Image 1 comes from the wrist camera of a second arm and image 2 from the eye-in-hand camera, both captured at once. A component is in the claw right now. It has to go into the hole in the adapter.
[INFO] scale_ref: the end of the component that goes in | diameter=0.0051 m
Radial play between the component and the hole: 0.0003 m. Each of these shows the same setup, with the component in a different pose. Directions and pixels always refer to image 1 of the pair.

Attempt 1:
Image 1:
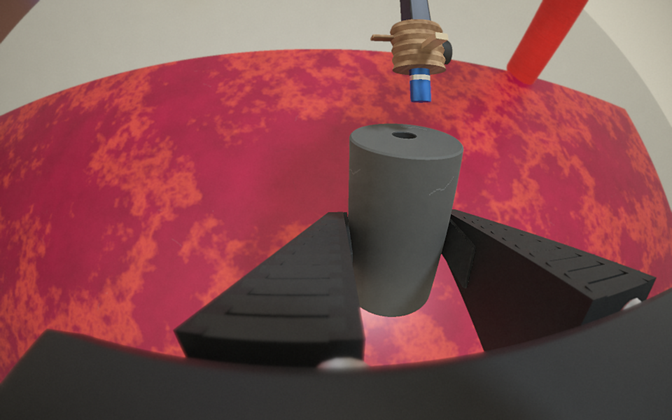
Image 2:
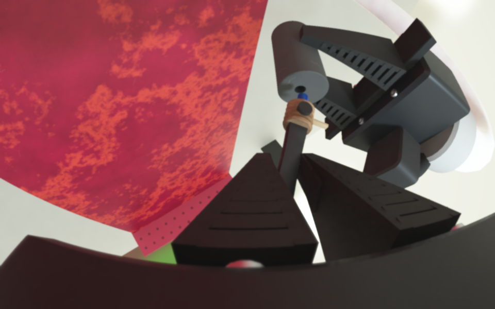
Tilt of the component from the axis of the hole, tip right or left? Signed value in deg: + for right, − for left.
6
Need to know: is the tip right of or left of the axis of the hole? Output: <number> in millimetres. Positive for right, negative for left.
3.4
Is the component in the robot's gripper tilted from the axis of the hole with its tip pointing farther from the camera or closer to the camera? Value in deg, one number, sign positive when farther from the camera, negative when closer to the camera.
-15

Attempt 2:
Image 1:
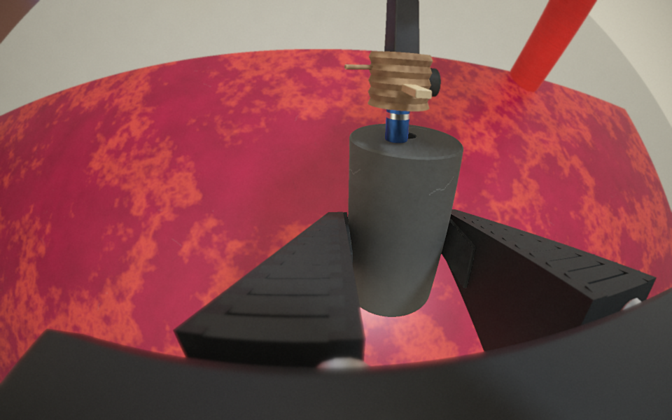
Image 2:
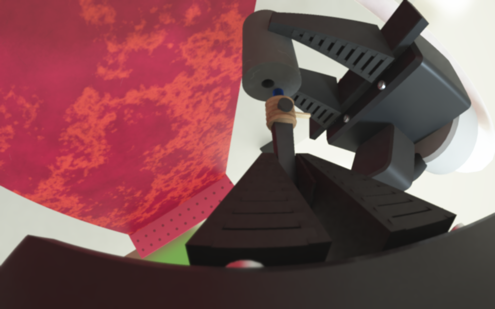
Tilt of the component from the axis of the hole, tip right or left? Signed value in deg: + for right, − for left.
0
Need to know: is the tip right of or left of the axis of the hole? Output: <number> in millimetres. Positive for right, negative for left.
-1.8
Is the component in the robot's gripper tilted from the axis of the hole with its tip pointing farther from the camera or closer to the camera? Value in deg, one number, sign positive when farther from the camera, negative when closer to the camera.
0

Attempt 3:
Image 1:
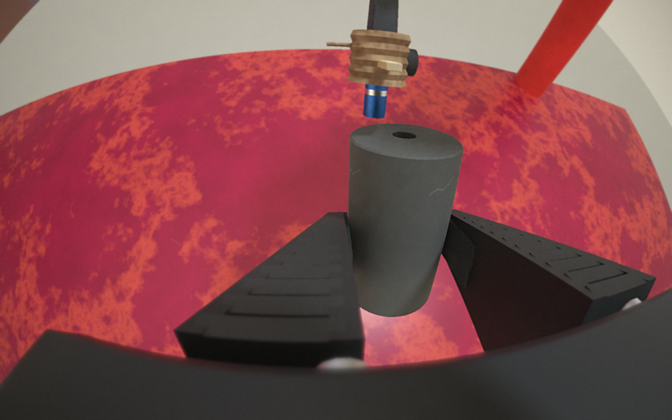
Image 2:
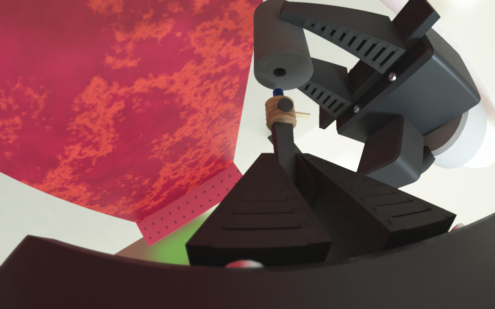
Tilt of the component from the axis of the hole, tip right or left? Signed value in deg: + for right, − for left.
-3
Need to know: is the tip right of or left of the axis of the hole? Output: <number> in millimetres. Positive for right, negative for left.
-7.5
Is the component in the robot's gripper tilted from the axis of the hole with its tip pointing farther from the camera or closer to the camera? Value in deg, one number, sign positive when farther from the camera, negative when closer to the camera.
0

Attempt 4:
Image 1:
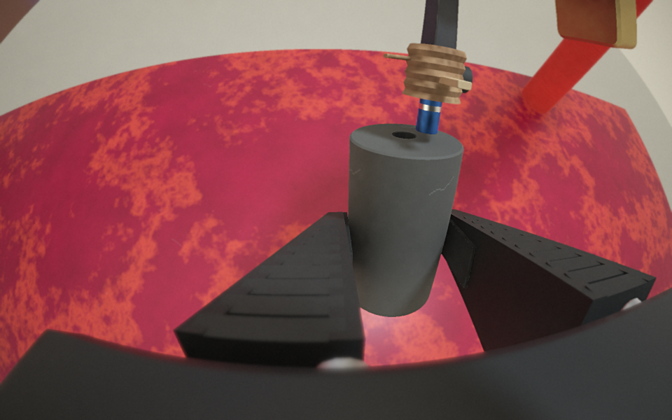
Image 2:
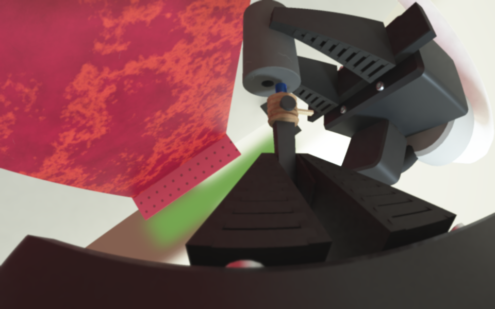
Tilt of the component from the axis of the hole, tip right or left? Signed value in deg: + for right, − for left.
-3
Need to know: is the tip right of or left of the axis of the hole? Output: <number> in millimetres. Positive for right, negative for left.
5.1
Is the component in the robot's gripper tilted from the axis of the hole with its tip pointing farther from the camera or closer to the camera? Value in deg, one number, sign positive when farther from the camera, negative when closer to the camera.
-2
